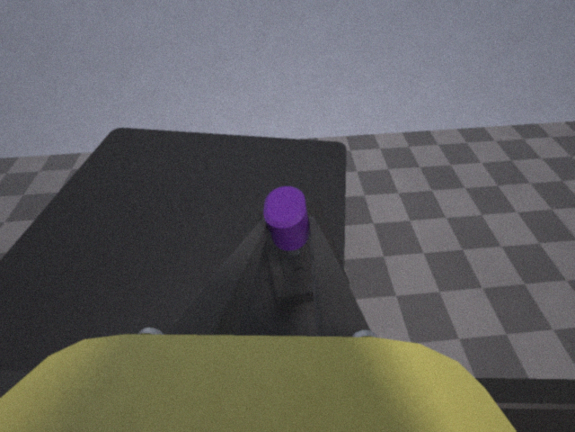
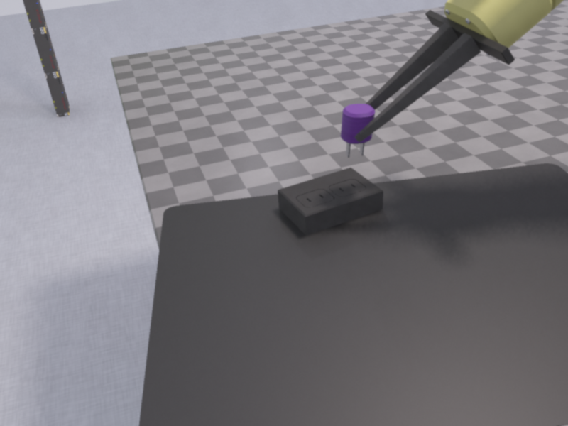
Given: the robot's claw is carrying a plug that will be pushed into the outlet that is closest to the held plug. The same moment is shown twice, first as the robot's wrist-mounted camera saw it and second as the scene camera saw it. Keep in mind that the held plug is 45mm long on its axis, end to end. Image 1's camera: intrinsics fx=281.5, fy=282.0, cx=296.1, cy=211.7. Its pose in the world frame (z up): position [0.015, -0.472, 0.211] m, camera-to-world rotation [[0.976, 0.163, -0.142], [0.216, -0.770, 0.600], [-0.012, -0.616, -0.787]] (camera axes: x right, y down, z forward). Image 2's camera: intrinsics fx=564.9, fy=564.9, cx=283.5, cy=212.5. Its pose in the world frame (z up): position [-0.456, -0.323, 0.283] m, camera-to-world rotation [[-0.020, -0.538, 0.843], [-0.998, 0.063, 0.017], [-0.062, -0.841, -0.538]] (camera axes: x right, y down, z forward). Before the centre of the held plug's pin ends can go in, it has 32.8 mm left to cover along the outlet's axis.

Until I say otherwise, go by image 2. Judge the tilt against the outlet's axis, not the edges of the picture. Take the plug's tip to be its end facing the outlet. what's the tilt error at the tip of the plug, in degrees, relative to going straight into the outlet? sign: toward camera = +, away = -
-5°
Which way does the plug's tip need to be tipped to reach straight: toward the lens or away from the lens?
Toward the lens, by 5°.
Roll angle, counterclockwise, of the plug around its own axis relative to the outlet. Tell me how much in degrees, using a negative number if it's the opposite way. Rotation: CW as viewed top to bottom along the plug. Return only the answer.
-14
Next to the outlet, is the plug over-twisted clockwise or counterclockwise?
clockwise
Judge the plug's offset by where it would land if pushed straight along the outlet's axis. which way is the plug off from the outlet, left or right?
right
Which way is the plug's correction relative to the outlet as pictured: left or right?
Left
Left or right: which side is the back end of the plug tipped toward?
Right
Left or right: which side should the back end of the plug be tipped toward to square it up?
Left
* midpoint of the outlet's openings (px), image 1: (297, 261)
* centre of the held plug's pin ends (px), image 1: (294, 245)
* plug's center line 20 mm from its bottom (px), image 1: (290, 229)
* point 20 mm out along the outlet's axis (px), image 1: (296, 247)
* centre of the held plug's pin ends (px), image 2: (354, 155)
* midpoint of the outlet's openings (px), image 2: (347, 187)
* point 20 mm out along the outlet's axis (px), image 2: (347, 168)
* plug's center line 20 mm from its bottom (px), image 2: (356, 135)
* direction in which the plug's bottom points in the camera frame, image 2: [-0.01, 0.79, 0.61]
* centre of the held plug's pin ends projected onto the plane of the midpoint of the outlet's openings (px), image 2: (354, 187)
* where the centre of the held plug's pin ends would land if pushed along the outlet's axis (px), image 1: (295, 268)
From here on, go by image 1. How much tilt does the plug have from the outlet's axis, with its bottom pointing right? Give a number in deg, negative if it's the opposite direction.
+6
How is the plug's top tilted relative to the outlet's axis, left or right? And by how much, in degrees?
6 degrees left
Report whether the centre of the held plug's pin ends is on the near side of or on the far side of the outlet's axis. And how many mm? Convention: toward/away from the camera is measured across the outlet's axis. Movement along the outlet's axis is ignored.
6.2 mm to the near side
